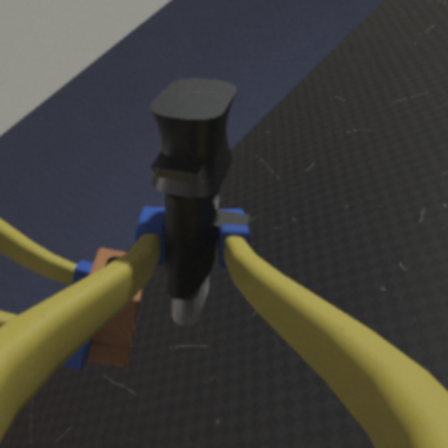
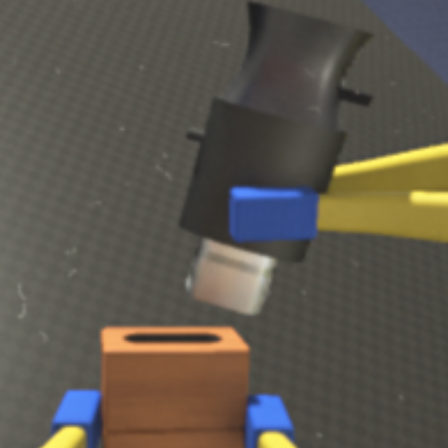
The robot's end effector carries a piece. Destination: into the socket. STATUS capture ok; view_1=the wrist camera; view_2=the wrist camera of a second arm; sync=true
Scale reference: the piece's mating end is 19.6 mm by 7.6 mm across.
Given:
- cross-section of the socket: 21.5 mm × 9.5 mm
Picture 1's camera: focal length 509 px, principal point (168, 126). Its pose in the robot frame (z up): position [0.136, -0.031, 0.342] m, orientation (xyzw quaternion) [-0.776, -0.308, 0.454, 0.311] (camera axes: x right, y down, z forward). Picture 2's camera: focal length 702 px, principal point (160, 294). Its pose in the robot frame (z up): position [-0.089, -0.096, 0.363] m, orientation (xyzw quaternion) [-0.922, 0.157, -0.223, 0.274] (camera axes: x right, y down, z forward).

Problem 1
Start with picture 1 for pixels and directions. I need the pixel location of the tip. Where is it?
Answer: (191, 303)

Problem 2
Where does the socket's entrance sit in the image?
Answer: (117, 271)

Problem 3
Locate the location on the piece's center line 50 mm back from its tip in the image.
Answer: (193, 160)

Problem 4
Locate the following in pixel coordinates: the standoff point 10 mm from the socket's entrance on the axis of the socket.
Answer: (122, 244)

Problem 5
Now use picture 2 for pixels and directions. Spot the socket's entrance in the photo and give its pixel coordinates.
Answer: (172, 338)

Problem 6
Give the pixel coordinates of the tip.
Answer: (222, 301)

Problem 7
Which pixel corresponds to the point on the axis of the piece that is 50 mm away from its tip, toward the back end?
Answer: (284, 102)

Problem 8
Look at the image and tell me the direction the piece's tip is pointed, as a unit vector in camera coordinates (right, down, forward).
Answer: [-0.25, 0.91, 0.34]

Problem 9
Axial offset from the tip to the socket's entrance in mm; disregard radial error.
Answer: 2.5 mm

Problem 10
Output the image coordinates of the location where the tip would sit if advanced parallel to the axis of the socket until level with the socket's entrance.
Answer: (221, 311)

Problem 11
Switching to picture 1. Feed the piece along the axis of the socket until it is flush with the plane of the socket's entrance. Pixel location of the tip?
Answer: (189, 311)

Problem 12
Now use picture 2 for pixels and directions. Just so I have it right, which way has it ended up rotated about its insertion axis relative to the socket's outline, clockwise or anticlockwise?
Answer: Clockwise

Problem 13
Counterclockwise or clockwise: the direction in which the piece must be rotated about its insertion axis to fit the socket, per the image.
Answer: counterclockwise

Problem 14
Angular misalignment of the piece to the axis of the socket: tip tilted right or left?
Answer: left

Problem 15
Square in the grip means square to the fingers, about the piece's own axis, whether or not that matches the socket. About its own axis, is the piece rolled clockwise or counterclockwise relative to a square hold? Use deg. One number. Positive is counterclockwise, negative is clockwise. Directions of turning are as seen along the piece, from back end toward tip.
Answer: -15

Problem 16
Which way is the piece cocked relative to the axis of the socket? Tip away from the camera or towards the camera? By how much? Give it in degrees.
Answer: away, 8°

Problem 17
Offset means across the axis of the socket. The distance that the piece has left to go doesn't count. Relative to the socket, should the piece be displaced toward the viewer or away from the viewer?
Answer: Toward the viewer

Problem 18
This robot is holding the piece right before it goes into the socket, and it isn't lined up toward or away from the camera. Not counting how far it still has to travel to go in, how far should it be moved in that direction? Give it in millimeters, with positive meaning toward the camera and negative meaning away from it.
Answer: +26.7 mm
